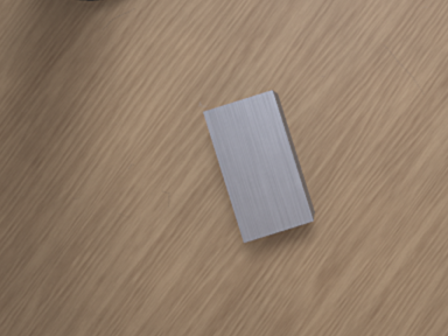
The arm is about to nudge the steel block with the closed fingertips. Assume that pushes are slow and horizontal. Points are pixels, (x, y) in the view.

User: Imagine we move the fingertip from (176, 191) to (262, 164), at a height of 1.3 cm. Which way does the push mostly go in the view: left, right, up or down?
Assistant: right

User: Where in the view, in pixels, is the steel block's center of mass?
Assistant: (261, 164)

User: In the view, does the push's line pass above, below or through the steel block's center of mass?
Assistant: Through it

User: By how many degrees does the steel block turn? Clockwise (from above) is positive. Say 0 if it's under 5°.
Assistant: 0
